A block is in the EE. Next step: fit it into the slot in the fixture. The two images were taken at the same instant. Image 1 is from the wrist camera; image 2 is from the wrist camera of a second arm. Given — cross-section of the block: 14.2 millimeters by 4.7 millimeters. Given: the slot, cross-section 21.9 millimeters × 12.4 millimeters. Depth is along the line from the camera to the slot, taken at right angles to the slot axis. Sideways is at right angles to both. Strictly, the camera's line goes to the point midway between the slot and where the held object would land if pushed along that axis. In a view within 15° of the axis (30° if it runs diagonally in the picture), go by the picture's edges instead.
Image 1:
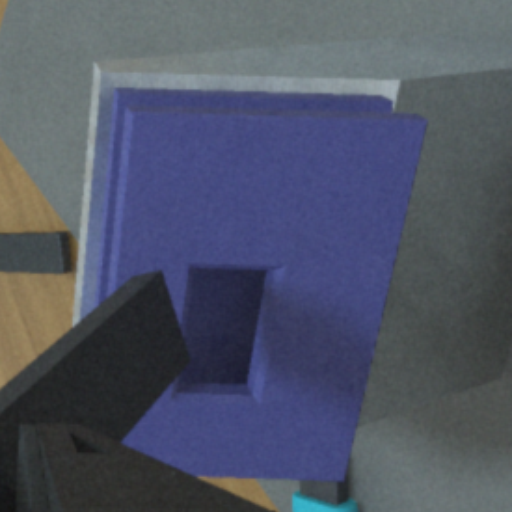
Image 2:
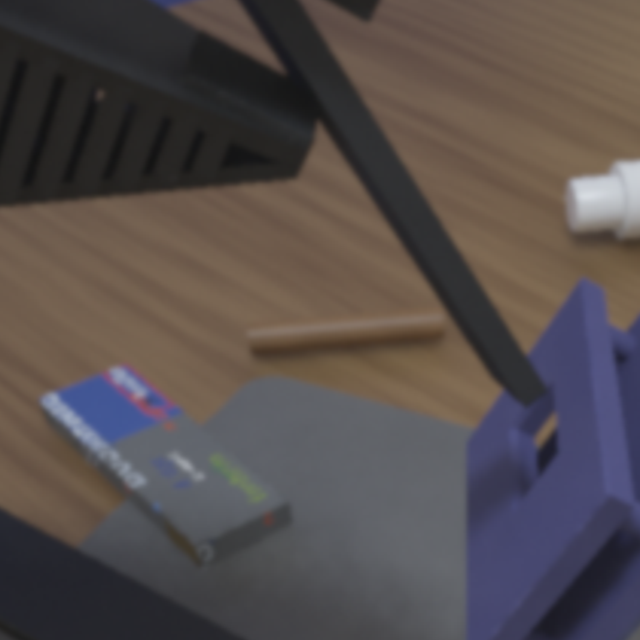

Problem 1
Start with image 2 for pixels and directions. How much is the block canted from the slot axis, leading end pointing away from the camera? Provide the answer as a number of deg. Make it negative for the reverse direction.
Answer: 15.4
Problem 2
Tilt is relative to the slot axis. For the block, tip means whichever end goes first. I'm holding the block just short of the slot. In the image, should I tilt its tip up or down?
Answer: Up
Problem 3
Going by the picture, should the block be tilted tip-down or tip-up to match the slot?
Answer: tip-up
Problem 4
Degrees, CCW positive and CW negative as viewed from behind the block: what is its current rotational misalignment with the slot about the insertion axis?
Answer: 24.9°
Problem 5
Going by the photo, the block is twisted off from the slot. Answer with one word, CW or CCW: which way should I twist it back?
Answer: CW
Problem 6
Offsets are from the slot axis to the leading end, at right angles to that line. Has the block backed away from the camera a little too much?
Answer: No
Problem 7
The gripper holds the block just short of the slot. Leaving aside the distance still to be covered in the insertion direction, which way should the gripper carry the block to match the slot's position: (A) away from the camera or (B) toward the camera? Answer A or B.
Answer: A
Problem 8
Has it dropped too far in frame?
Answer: No
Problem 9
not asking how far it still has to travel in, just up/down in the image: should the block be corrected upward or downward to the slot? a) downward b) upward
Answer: a
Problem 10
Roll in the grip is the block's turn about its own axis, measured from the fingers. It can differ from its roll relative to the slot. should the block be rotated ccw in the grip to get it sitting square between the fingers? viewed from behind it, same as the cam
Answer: no
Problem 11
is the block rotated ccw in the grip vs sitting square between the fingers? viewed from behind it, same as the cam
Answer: yes
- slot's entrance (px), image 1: [225, 336]
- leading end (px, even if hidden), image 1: [163, 316]
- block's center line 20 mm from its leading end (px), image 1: [109, 371]
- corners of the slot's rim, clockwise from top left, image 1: [195, 270], [276, 272], [254, 398], [178, 396]
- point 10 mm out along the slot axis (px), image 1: [241, 365]
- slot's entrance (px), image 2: [532, 439]
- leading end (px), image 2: [520, 386]
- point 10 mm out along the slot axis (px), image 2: [482, 414]
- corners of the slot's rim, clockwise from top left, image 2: [548, 376], [554, 453], [515, 504], [512, 426]
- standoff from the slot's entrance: 10.1 mm
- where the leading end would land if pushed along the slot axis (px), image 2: [574, 413]
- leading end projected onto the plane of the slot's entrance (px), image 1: [152, 290]
